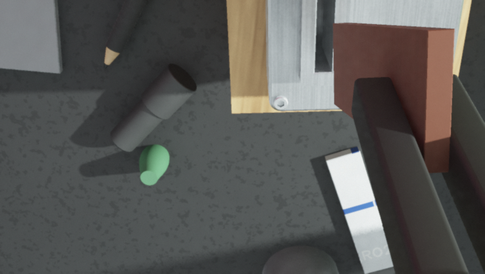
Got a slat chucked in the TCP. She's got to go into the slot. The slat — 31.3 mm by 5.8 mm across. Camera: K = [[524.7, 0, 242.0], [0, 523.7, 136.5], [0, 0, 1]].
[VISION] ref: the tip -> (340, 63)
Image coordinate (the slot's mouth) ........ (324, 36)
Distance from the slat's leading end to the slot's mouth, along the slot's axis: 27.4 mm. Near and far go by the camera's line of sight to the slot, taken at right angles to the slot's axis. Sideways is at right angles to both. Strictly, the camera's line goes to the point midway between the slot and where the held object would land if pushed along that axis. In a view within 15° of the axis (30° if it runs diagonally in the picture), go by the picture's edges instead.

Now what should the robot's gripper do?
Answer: Swing the slat's tail end 9 degrees left and 12 degrees farther from the camera, pivoting on its tip. Shift the slat 1.5 mm left and 3.3 mm closer to the camera. Then slide it straight in.
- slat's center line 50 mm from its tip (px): (378, 79)
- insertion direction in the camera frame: [0.01, -0.48, 0.88]
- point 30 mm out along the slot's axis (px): (335, 60)
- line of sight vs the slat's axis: 14 degrees
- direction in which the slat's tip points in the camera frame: [-0.04, -0.23, 0.97]
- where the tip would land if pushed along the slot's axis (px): (331, 41)
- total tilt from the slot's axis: 16 degrees
